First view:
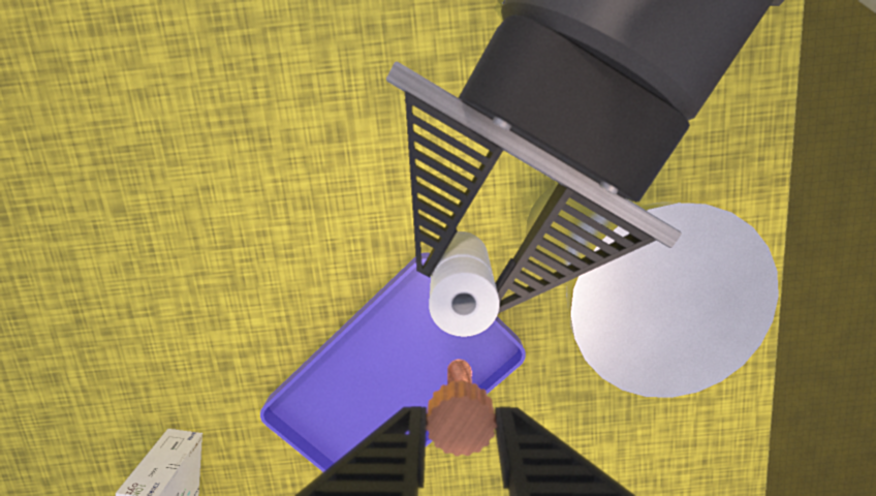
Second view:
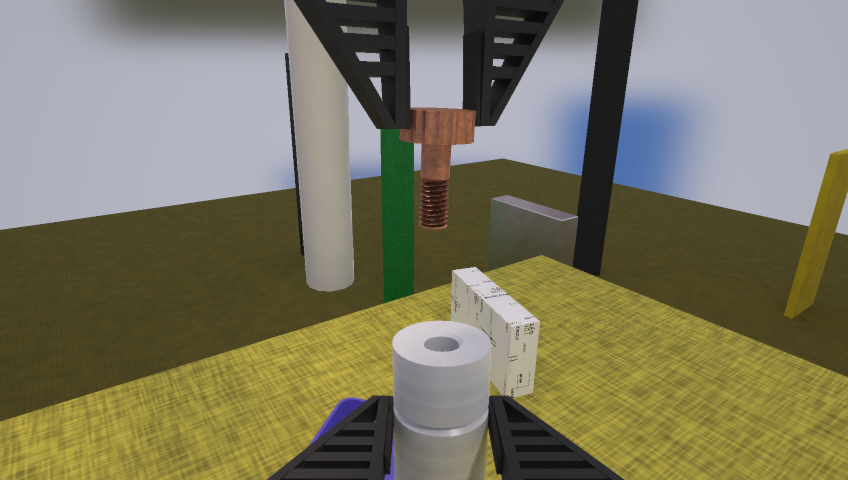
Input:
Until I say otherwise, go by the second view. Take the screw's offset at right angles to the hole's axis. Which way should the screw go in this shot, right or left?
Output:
It should go right.
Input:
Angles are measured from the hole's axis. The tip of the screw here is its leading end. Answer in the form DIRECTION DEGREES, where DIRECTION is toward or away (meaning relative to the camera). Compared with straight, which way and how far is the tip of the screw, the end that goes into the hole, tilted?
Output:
away 2
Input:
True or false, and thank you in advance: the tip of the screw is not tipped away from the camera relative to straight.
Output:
False
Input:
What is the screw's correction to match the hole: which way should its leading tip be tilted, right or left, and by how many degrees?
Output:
Right, 2 degrees
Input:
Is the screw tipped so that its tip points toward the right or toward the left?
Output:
Its tip points toward the left.
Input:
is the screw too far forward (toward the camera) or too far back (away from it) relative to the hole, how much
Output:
too far back, 6.7 mm
